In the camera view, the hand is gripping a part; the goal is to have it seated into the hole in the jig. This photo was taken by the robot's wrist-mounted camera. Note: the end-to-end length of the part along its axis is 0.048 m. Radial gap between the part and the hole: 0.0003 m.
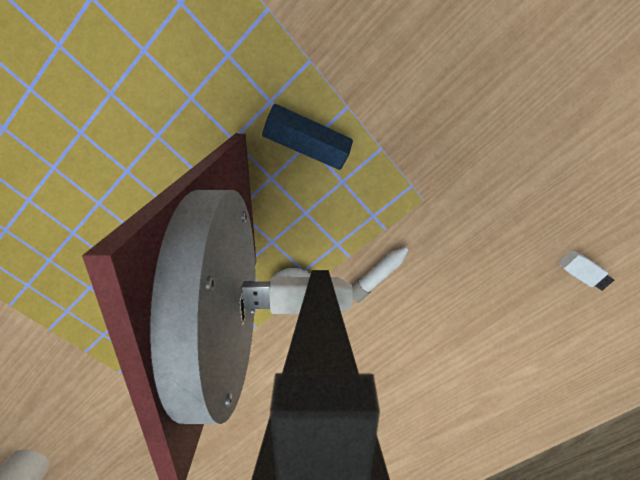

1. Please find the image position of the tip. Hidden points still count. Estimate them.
[243, 295]
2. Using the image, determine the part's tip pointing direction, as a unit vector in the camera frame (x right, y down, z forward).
[-1.00, -0.01, -0.01]
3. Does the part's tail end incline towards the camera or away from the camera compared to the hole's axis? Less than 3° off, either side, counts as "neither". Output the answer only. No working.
neither
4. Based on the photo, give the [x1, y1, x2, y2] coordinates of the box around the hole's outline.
[240, 294, 244, 323]
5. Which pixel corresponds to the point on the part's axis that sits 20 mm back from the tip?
[289, 295]
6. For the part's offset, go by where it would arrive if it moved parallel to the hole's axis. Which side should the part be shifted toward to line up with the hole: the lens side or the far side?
the far side
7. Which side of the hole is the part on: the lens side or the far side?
the lens side
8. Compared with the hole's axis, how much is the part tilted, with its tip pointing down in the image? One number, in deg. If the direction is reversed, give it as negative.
0
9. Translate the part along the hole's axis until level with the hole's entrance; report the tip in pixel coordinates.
[239, 294]
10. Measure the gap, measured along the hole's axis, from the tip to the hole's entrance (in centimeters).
0.18
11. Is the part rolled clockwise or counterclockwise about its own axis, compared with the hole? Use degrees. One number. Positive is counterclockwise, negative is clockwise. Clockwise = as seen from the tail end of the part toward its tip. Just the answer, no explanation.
2
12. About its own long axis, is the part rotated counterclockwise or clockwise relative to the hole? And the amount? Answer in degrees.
2° counterclockwise
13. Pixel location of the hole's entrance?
[242, 309]
